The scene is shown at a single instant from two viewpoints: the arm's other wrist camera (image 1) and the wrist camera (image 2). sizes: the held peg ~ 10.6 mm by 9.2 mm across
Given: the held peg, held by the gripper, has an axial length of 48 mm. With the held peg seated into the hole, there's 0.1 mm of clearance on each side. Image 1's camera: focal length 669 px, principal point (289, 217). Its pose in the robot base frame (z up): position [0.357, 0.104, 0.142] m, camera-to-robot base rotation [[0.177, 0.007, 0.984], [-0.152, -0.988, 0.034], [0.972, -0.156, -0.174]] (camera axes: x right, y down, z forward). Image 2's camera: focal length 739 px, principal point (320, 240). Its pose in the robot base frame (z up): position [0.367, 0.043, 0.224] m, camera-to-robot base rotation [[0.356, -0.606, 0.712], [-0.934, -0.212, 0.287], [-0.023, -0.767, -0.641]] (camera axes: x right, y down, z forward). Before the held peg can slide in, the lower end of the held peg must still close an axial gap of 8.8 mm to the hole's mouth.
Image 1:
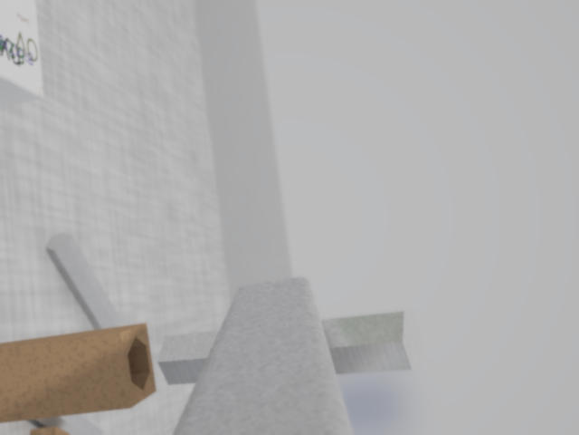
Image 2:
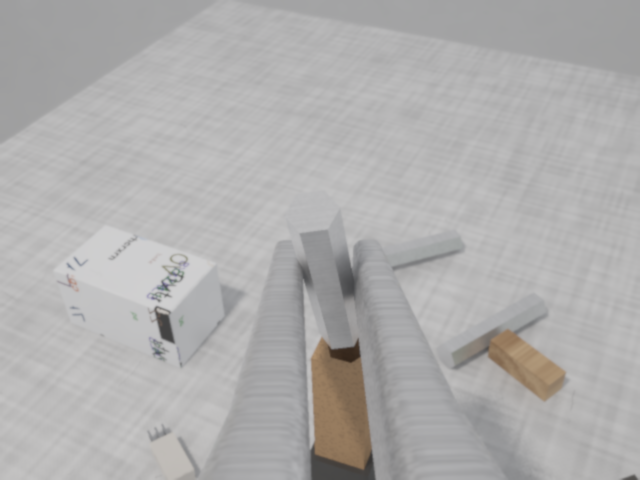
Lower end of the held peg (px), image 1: (174, 358)
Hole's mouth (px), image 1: (139, 363)
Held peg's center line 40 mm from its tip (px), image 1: (365, 342)
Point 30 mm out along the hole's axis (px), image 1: (283, 345)
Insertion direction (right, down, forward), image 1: [-0.97, 0.16, 0.17]
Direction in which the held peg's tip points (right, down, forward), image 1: [-0.88, 0.16, 0.45]
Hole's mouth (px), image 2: (347, 346)
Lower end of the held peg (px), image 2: (341, 330)
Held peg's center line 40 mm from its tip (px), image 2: (318, 236)
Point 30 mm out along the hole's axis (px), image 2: (347, 256)
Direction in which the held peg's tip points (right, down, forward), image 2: [0.14, 0.56, 0.82]
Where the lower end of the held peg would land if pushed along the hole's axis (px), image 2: (341, 354)
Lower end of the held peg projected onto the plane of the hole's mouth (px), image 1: (132, 364)

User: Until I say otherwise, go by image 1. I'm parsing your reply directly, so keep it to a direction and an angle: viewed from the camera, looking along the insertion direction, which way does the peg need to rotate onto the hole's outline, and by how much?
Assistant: clockwise 23.3°

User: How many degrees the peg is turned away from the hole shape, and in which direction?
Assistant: 23.3° counterclockwise

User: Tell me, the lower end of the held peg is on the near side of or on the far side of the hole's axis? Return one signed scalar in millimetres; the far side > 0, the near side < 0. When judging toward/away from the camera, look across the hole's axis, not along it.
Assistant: -3.1

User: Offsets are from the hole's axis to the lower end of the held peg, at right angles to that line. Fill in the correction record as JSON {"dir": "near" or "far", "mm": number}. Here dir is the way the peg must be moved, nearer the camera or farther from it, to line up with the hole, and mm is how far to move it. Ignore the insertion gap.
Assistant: {"dir": "far", "mm": 3.1}

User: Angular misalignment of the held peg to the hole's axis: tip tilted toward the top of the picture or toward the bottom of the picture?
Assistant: Up

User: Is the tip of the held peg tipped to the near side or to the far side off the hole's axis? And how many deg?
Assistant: Far side, 16.8 degrees
